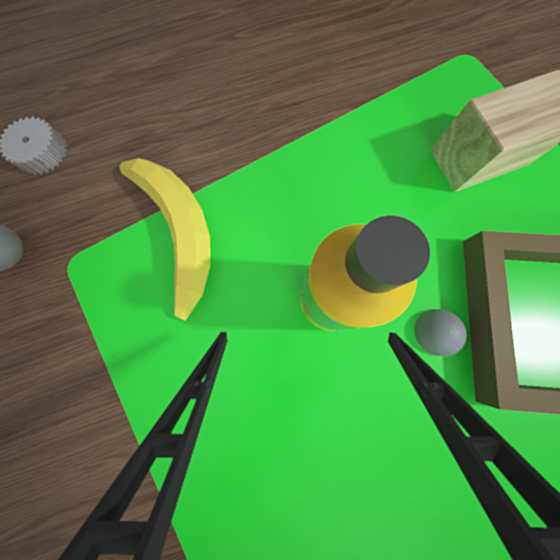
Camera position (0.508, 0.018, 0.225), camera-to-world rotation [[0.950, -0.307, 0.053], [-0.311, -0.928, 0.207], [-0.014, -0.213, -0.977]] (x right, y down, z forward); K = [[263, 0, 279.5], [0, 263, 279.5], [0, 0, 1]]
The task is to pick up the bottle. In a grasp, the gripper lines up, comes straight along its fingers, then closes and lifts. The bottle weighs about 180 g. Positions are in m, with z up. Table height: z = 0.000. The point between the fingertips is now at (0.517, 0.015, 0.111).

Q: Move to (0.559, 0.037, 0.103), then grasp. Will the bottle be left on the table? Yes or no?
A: No

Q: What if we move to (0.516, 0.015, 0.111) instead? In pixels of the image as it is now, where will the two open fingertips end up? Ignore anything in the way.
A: (225, 337) and (385, 337)

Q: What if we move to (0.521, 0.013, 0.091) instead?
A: (244, 337) and (381, 338)

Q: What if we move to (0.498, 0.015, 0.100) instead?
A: (191, 349) and (339, 350)

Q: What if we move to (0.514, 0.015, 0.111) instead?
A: (221, 338) and (381, 339)

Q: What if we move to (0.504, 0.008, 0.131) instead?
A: (184, 368) and (384, 369)

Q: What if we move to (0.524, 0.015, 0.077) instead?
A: (252, 332) and (376, 333)

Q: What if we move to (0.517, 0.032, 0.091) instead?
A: (227, 305) and (359, 305)

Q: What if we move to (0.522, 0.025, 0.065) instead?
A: (247, 318) and (360, 319)
